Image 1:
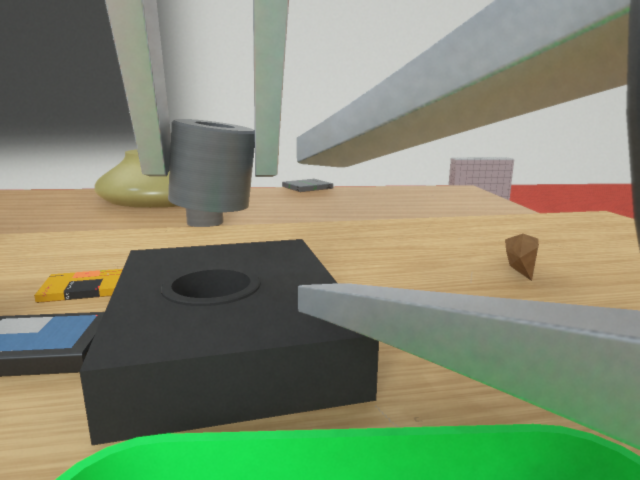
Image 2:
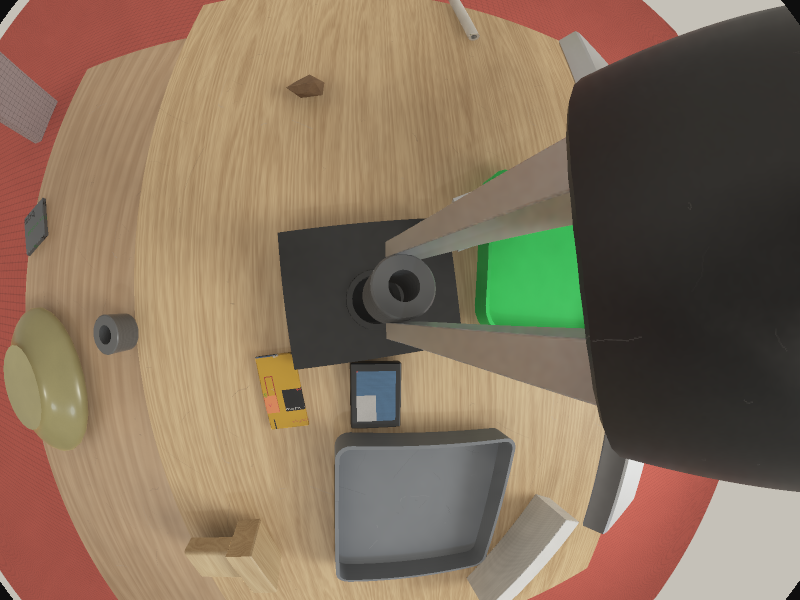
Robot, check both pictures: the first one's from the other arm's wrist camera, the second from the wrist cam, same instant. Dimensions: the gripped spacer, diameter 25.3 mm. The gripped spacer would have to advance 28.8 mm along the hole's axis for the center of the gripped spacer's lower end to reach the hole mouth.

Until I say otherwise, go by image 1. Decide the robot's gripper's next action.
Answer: Tilt the gripped spacer's rear end 8° to the left and 3° away from the viewer, pivoting on its leading end. Shift the gripped spacer 1 mm to the left and 2 mm away from the viewer. Then guide it straight in.
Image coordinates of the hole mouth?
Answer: (211, 282)
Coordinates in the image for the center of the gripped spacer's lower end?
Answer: (209, 201)
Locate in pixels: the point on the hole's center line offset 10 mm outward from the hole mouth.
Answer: (209, 255)
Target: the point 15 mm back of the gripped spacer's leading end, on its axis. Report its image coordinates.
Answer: (212, 154)
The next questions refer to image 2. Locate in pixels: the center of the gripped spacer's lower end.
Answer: (390, 295)
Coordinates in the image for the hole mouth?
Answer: (376, 299)
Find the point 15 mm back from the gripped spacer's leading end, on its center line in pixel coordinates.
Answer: (398, 290)
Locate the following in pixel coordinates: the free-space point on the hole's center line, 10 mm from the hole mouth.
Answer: (379, 299)
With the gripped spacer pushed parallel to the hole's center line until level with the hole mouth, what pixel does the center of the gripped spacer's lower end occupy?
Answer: (380, 297)
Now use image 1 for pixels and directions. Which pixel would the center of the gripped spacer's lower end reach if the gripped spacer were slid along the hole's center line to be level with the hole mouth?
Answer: (214, 284)
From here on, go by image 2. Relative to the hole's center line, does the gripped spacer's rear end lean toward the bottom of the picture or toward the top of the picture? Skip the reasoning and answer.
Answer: Up
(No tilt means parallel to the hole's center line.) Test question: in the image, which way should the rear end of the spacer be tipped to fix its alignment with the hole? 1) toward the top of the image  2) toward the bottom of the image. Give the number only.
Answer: 2
